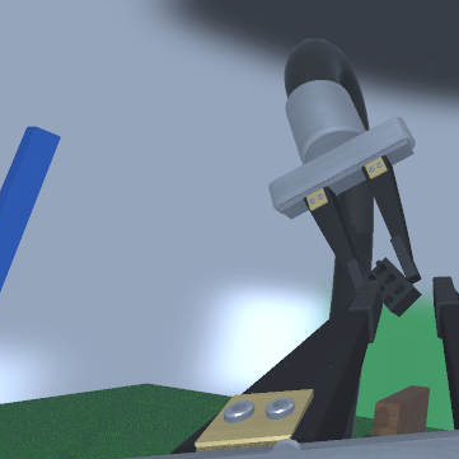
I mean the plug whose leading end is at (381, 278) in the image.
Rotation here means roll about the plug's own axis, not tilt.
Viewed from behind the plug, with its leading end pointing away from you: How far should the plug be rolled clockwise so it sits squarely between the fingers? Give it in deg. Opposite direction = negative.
-18
